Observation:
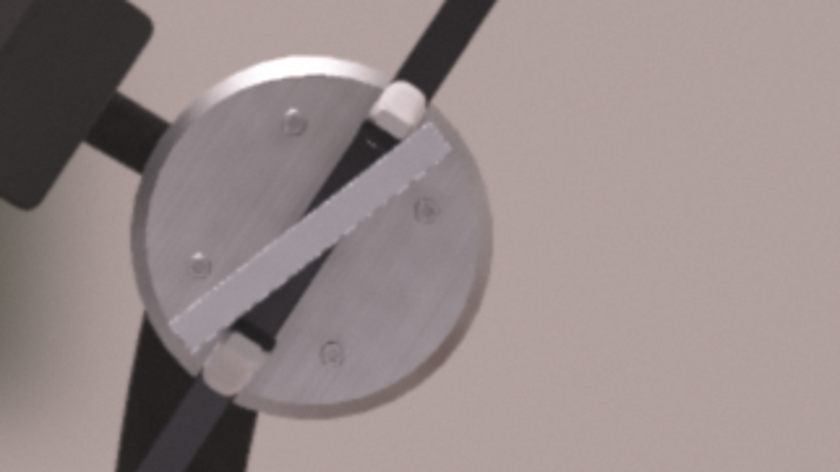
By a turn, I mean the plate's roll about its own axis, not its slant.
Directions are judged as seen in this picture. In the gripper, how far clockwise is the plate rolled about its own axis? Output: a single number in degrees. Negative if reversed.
19
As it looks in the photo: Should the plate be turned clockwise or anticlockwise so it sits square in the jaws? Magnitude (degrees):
19° anticlockwise
